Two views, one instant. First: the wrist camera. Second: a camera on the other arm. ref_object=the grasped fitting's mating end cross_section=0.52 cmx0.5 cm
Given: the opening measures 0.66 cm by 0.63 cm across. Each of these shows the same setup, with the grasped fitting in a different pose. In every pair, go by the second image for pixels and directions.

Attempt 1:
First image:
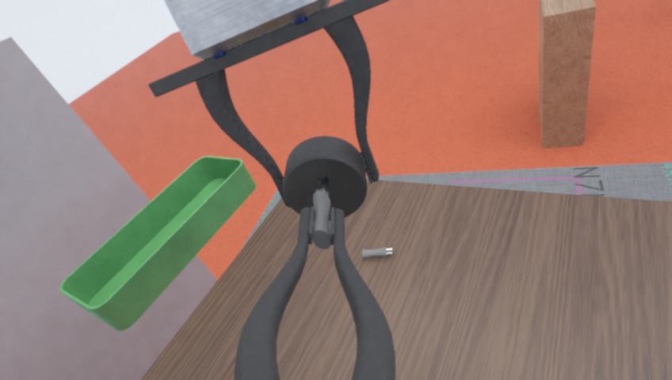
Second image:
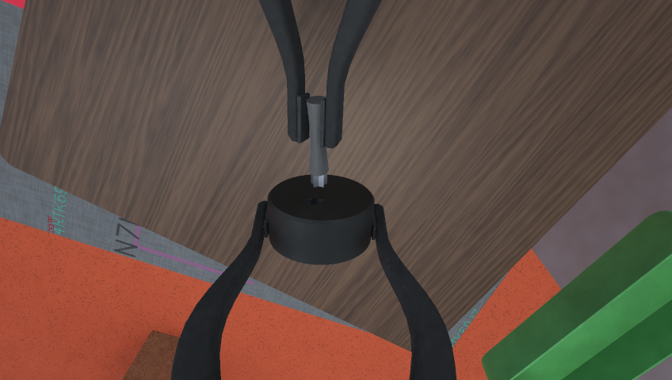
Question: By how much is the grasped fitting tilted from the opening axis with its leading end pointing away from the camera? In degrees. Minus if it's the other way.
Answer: 1
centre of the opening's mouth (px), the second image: (314, 201)

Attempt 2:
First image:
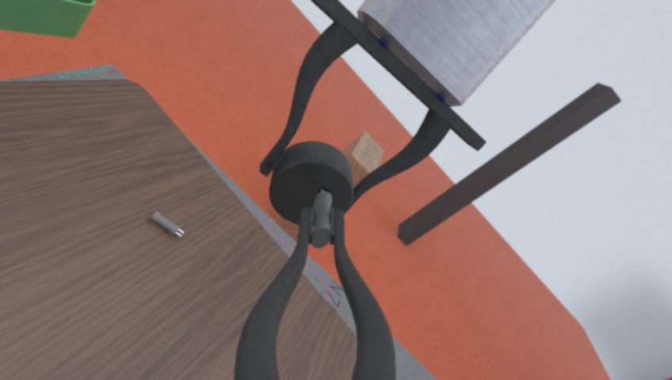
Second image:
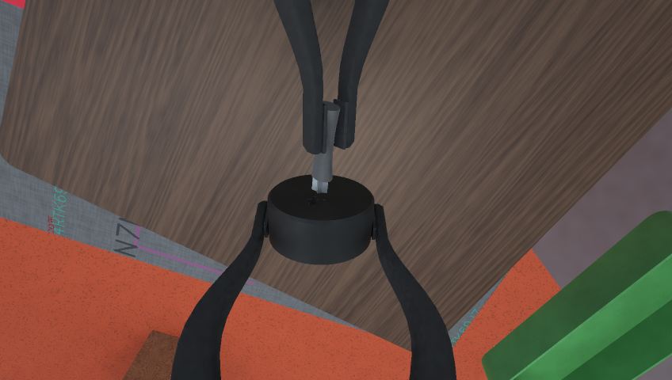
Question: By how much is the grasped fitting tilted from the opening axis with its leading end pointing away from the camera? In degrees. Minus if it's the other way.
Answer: 2
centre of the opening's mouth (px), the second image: (314, 201)

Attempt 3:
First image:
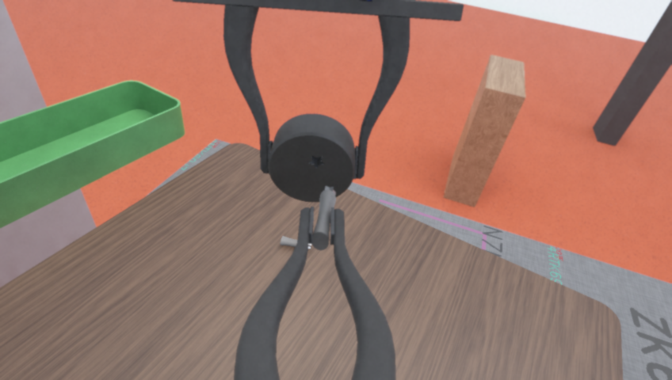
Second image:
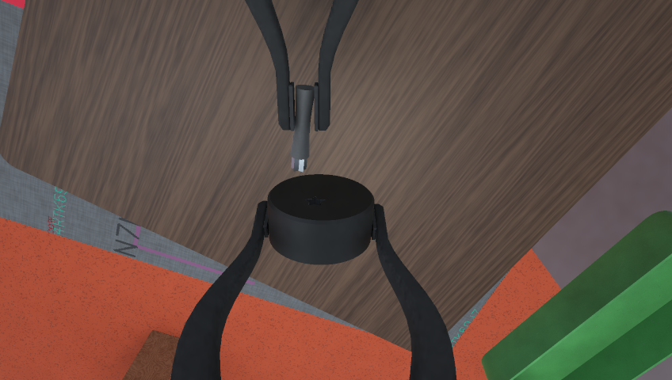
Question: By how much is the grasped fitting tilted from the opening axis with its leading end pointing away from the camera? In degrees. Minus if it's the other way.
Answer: -2
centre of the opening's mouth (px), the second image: (314, 201)
